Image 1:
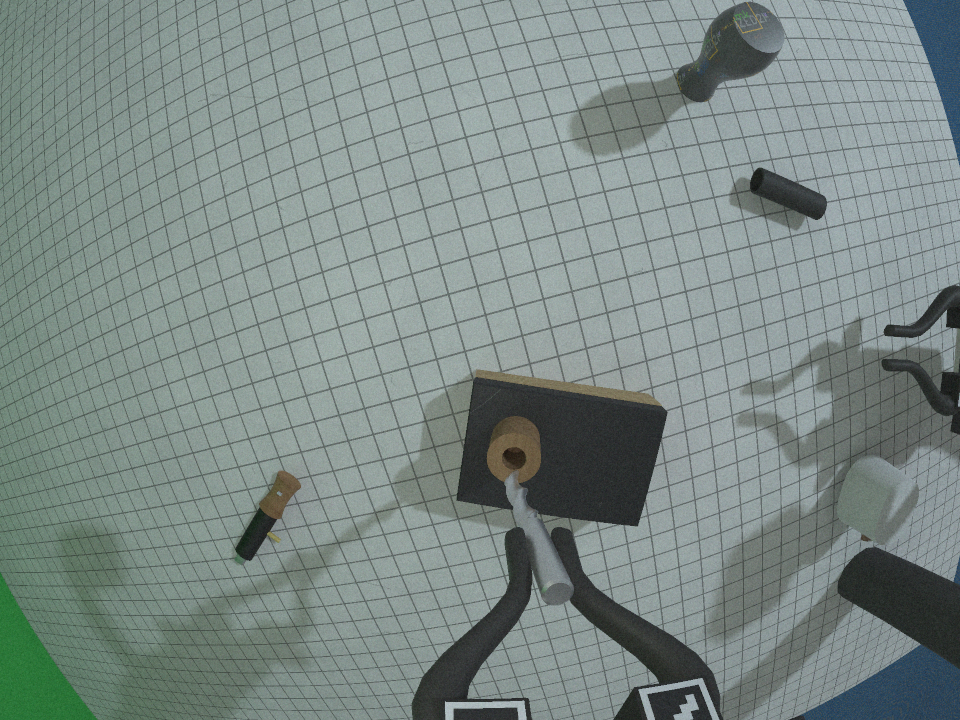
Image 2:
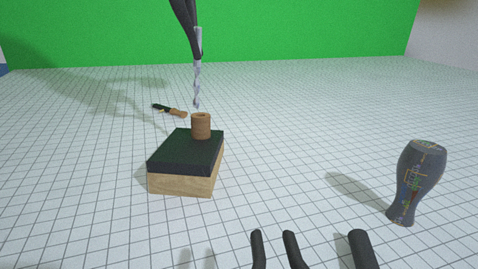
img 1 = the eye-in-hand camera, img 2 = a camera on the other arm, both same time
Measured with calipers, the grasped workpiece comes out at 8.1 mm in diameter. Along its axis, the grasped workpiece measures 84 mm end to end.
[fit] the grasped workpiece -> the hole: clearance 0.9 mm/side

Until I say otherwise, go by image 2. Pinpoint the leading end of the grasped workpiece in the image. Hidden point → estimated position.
(195, 107)

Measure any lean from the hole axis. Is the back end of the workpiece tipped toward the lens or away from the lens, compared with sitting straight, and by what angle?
Toward the lens, 10°

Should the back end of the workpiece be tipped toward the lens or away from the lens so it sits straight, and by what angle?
Away from the lens, 10°

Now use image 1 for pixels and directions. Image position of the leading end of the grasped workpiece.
(511, 478)

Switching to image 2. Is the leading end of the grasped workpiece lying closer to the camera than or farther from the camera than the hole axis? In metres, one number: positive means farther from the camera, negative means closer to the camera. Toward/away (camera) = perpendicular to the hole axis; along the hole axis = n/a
0.0009

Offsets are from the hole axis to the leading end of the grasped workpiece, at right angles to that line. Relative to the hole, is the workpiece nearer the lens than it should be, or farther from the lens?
Farther

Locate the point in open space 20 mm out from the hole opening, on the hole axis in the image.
(200, 97)

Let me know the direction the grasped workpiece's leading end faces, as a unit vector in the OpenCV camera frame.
[-0.11, 0.85, 0.52]

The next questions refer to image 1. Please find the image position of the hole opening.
(513, 458)

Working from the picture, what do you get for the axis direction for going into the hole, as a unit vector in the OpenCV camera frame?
[0.10, -0.16, 0.98]

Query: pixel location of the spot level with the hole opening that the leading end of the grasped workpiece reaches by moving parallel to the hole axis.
(512, 470)

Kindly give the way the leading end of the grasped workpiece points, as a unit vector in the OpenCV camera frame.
[-0.07, -0.10, 0.99]

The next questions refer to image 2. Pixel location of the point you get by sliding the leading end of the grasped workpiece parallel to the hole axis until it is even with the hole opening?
(196, 114)

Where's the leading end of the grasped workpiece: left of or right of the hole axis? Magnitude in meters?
left, 0.0050 m

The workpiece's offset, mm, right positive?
-5.0 mm

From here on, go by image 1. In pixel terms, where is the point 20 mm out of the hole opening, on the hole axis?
(512, 477)

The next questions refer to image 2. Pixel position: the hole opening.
(200, 115)

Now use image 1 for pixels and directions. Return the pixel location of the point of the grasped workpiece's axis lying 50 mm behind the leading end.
(533, 532)

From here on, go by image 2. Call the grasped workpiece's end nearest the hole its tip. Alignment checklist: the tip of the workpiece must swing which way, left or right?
right

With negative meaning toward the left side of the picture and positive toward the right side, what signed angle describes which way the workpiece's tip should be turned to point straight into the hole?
+3°

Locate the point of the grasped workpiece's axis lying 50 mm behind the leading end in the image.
(197, 62)
